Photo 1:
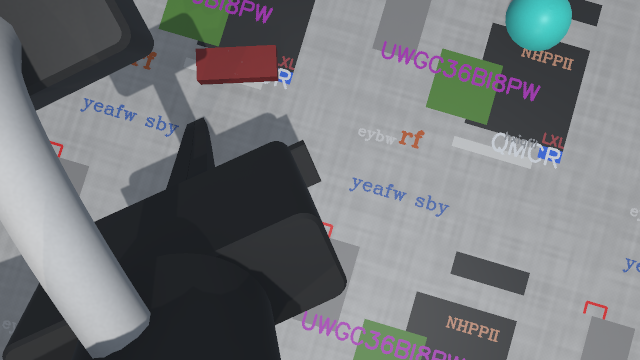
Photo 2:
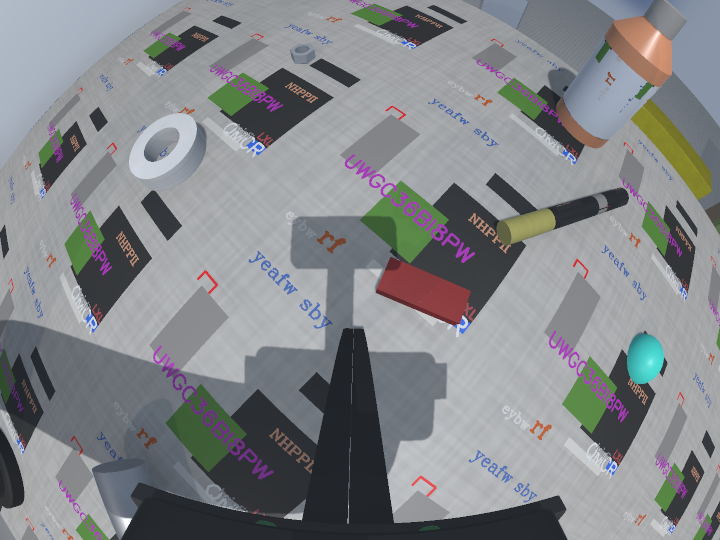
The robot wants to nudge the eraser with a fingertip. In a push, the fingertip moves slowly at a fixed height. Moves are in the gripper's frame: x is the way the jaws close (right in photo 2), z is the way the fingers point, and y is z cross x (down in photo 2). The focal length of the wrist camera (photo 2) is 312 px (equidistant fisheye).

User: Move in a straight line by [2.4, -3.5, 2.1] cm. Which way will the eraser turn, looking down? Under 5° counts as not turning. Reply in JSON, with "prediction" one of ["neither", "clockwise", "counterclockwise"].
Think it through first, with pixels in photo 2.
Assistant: The push goes from [353, 331] to [397, 262].
In photo 2, it goes mostly up.
The center of mass is at [423, 292].
The push's line passes left of the center of mass.
Pushing up, left of the center of mass, turns it clockwise.
Answer: {"prediction": "clockwise"}
